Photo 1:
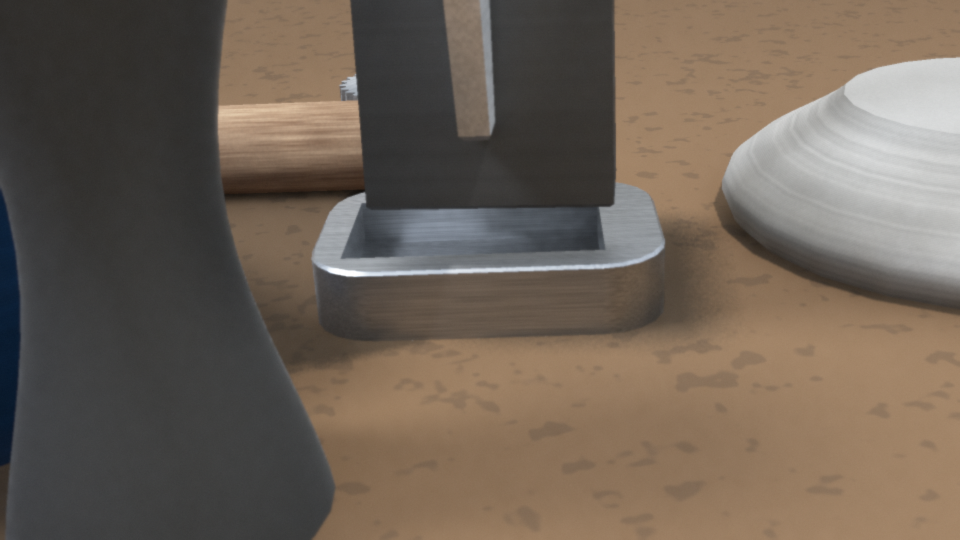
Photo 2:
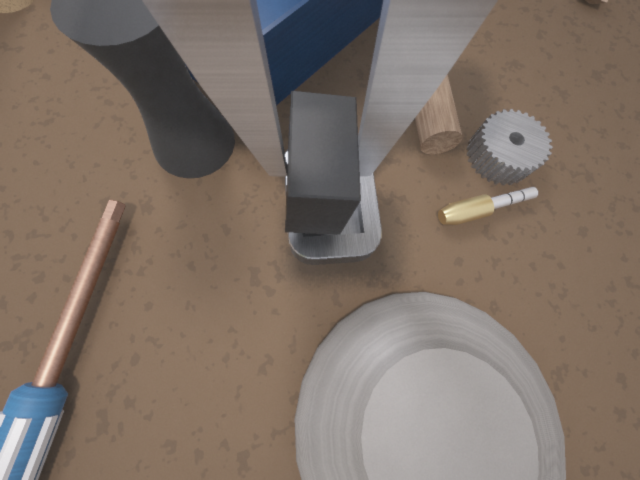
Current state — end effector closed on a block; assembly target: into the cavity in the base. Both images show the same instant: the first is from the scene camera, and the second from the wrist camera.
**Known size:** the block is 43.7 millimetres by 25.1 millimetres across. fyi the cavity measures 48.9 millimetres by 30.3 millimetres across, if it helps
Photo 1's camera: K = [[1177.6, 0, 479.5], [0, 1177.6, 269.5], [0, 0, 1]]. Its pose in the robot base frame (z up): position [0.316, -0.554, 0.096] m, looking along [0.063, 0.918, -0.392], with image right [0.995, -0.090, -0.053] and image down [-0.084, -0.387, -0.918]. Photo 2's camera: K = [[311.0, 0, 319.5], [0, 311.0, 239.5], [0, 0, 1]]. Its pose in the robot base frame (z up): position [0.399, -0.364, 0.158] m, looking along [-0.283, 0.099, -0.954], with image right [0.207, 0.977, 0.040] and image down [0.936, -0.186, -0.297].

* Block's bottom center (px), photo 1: x=496, y=192
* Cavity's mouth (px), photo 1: x=475, y=224
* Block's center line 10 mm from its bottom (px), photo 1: x=494, y=138
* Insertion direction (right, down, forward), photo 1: [0.05, 0.92, 0.39]
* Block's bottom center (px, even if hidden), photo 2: x=312, y=190
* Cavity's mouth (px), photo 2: x=329, y=189
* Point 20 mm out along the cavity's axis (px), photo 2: x=332, y=169
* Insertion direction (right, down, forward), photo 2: [-0.04, 0.30, 0.95]
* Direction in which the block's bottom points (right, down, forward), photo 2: [-0.13, 0.30, 0.94]
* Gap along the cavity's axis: 9.8 mm
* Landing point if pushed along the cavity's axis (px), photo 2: x=312, y=199
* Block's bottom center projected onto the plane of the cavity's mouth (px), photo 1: x=499, y=241
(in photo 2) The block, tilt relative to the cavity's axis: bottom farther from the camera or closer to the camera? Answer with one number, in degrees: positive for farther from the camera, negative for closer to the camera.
-1
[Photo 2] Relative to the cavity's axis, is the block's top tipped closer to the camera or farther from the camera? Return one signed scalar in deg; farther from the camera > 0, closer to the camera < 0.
+1
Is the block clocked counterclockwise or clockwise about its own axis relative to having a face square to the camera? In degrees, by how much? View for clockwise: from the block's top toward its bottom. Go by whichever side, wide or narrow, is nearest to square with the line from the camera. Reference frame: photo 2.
Counterclockwise, 12 degrees
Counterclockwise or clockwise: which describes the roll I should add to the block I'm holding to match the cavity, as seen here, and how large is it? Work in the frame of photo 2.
Counterclockwise, 5°.
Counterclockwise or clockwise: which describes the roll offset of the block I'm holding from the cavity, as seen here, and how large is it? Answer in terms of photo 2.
Clockwise, 5°.
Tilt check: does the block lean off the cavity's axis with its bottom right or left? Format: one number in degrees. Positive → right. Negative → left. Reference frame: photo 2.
-5
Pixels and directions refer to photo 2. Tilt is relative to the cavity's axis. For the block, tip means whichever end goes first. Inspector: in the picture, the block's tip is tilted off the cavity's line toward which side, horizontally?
Left
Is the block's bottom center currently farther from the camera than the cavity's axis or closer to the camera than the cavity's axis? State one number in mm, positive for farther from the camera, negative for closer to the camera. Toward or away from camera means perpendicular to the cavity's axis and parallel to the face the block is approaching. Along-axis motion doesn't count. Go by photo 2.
-6.3
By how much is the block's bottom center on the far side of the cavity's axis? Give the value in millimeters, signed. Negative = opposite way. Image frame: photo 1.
-9.3
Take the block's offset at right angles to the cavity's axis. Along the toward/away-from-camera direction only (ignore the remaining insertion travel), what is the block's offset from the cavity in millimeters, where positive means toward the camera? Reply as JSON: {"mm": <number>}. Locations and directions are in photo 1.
{"mm": 9.3}
